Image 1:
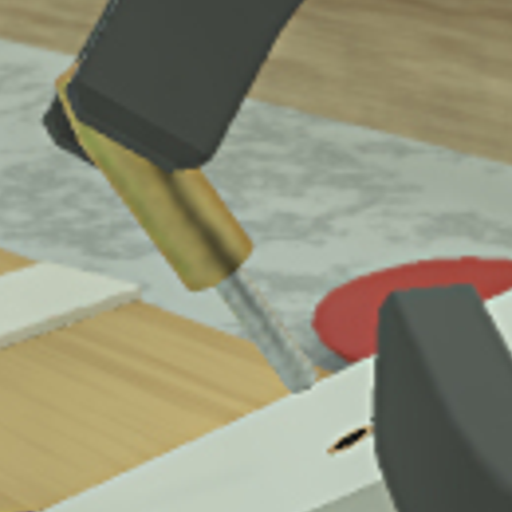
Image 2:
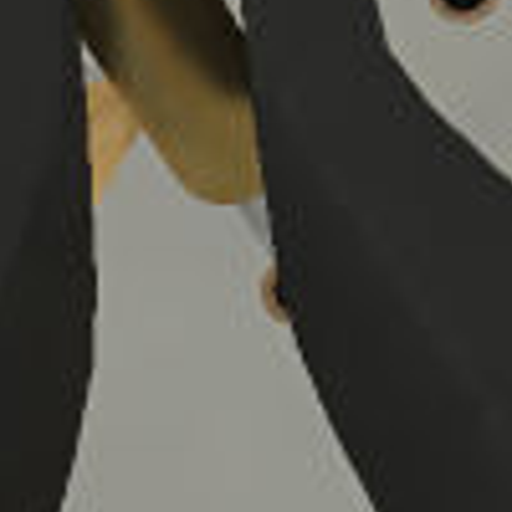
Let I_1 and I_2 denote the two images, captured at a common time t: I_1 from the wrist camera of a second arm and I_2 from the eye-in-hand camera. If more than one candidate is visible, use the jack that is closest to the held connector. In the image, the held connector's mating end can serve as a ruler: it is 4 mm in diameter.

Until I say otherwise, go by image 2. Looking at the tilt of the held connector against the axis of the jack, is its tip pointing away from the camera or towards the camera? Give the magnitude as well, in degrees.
Towards, 9°
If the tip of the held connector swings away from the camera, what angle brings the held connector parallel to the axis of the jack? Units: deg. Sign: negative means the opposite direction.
9
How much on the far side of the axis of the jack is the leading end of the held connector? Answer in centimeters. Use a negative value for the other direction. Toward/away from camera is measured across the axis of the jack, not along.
0.14
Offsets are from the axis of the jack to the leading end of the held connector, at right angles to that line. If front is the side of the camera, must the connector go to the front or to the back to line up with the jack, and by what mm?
To the front, 1.4 mm.
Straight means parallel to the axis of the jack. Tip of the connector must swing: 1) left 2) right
1
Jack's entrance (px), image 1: [350, 439]
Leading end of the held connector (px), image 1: [305, 385]
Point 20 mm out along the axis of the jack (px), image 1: [267, 294]
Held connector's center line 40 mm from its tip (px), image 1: [108, 111]
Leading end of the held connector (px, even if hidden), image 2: [290, 242]
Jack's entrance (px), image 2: [298, 289]
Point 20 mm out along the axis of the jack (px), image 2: [281, 217]
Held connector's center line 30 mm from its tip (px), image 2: [184, 68]
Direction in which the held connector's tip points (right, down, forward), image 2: [0.23, 0.51, 0.83]
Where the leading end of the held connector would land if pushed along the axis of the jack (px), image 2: [297, 272]
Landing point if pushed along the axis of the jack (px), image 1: [340, 446]
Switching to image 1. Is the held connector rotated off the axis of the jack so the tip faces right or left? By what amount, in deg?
Right, 5°
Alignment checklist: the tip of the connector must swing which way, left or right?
left
